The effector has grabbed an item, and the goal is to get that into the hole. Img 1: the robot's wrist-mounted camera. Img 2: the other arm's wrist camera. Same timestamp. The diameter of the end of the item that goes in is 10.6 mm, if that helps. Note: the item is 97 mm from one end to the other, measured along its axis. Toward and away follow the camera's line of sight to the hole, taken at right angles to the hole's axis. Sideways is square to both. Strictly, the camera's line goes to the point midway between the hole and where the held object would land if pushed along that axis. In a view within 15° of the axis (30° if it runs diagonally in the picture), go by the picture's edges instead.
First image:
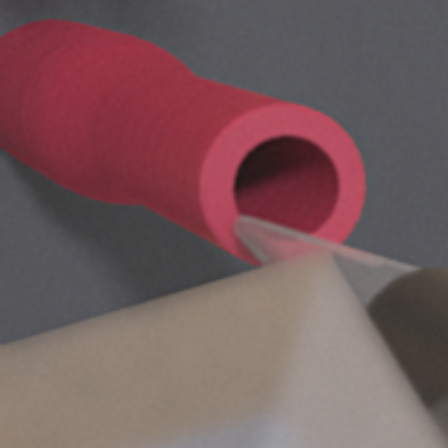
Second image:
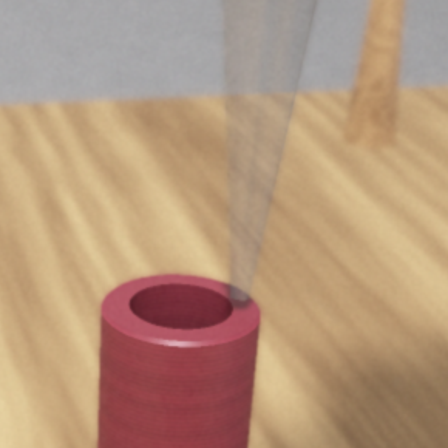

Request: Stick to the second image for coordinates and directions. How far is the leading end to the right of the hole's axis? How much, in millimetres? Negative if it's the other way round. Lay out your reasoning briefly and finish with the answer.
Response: Leading end at [239, 296], hole at [181, 305]
Gap along the axis ≈ 1.4 mm
Pushed straight in, it lands at [238, 308]
Its miss has a component of 57.6 px to the right
Scale that way ≈ 9.27 px/mm
Offset = 57.6 / 9.27 = 6.2 mm
Answer: 6.2
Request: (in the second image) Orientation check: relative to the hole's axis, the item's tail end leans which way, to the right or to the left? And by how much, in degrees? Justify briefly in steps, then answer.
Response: Leading end at [239, 296]
20 mm back along its center line: [258, 111]
If it were straight, that would be at [255, 114]
The difference has a component of 2.8 px to the right
At about 10.05 px/mm, that's 2.8 / 10.05 = 0.3 mm
Its tail end leans asin(0.3 / 20) = 1° that way, so its leading end points to the left
Answer: right, 1°
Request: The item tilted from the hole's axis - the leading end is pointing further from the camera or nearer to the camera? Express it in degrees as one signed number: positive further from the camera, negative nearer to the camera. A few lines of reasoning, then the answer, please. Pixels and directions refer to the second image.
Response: Leading end at [239, 296]
20 mm back along its center line: [258, 111]
If it were straight, that would be at [255, 114]
The difference has a component of 4.0 px further from the camera
At about 3.01 px/mm, that's 4.0 / 3.01 = 1.3 mm
Its tail end leans asin(1.3 / 20) = 4° that way, so its leading end points nearer to the camera
Answer: -4
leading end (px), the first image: [243, 226]
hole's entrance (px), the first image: [287, 188]
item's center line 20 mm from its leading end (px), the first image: [328, 279]
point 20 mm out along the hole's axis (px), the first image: [371, 222]
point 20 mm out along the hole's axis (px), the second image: [192, 125]
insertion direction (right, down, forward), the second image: [-0.03, 0.86, 0.50]
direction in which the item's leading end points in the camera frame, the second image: [-0.05, 0.89, 0.45]
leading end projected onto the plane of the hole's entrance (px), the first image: [238, 223]
